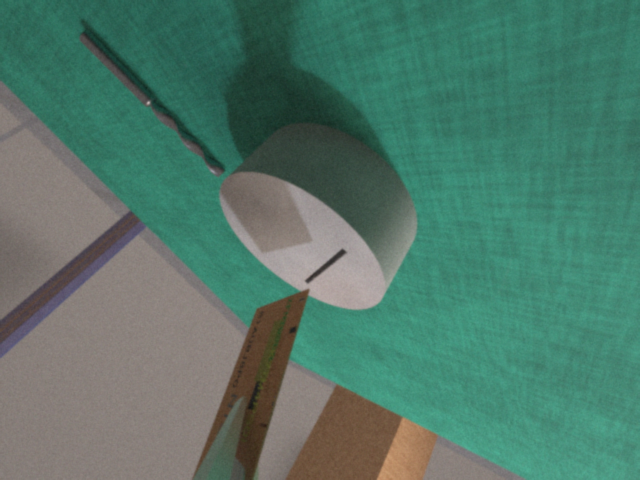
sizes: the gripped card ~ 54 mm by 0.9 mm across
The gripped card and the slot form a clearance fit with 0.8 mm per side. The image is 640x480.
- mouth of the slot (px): (322, 268)
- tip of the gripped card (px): (280, 299)
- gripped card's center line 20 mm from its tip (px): (266, 338)
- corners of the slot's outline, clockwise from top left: (304, 281), (342, 248), (346, 252), (307, 283)
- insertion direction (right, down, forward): [0.52, -0.72, 0.47]
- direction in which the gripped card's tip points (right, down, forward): [0.25, -0.82, 0.51]
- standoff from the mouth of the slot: 2.10 cm
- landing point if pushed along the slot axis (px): (302, 268)
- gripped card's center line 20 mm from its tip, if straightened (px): (255, 333)

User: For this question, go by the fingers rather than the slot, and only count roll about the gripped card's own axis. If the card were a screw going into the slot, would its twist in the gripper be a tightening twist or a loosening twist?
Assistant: It would be a loosening twist of 3 degrees.

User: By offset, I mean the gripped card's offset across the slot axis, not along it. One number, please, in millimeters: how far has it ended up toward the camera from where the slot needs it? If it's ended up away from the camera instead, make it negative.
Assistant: -13.6 mm

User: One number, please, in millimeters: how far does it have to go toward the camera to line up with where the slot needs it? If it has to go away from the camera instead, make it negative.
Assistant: +13.6 mm

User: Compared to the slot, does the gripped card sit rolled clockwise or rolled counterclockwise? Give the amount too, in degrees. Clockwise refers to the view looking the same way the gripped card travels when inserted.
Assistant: 14° clockwise

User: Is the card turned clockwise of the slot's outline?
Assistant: Yes.

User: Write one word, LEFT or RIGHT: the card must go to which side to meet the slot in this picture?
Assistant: RIGHT

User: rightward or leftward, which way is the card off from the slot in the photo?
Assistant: leftward

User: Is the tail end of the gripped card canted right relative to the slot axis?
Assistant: yes
